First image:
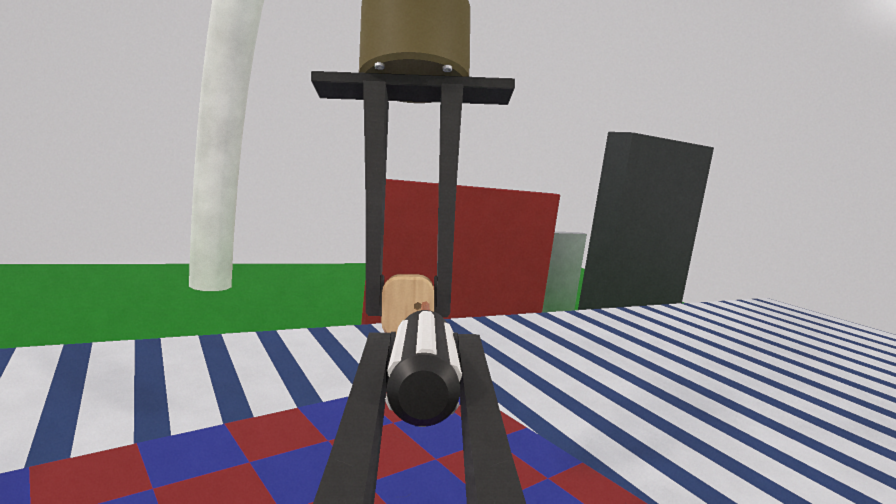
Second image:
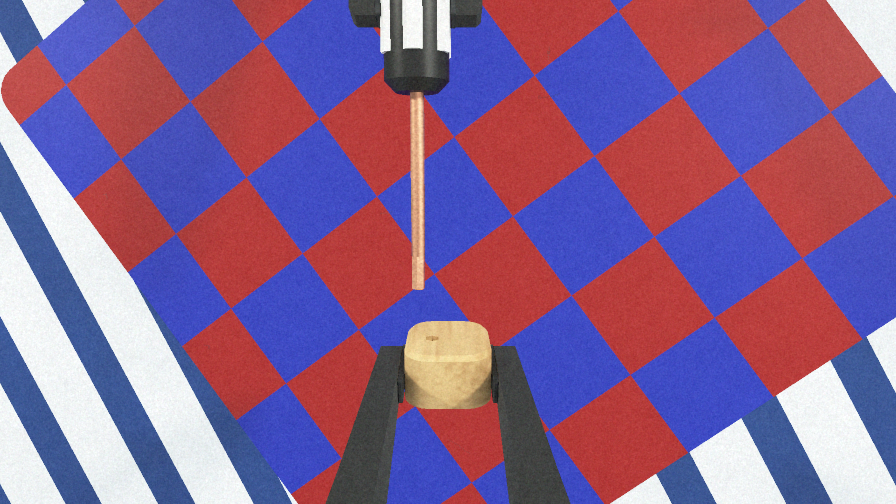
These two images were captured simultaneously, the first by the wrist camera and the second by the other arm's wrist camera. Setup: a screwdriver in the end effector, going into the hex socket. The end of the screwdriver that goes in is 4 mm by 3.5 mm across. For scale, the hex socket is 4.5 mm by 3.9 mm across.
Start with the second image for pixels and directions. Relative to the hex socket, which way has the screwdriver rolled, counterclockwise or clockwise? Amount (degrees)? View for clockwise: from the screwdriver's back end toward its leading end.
Unclear from this view: somewhere between 33° clockwise and 3° clockwise. I'd look again from closer, or from another side.
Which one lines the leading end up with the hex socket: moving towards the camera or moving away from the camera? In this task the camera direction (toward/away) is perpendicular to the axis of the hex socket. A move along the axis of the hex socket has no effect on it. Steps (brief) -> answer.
Leading end at [418, 288], hex socket at [431, 338]
Gap along the axis ≈ 16.7 mm
Pushed straight in, it lands at [419, 341]
Its miss has a component of 3.4 px towards the camera
Scale that way ≈ 1.21 px/mm
Offset = 3.4 / 1.21 = 2.8 mm
=> Away
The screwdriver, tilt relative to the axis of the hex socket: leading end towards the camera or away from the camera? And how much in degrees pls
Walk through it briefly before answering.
If it were straight, the screwdriver would be seen about 74° from end-on
It's seen about 76° from end-on
Its back end leans 76 - 74 = 2° away from the camera, so its leading end points towards the camera
=> 2° towards
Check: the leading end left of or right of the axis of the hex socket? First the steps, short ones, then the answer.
Leading end at [418, 288], hex socket at [431, 338]
Gap along the axis ≈ 16.7 mm
Pushed straight in, it lands at [419, 341]
Its miss has a component of 12.6 px left
Scale that way ≈ 3.26 px/mm
Offset = 12.6 / 3.26 = 3.9 mm
=> Left
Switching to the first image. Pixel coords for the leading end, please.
[425, 305]
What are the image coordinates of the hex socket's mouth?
[417, 306]
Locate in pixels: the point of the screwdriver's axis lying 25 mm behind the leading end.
[425, 315]
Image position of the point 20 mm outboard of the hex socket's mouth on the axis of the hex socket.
[417, 312]
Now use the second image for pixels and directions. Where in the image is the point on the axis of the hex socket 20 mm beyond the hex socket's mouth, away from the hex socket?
[431, 275]
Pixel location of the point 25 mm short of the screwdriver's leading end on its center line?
[417, 204]
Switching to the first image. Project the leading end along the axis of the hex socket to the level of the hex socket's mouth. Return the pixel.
[425, 300]
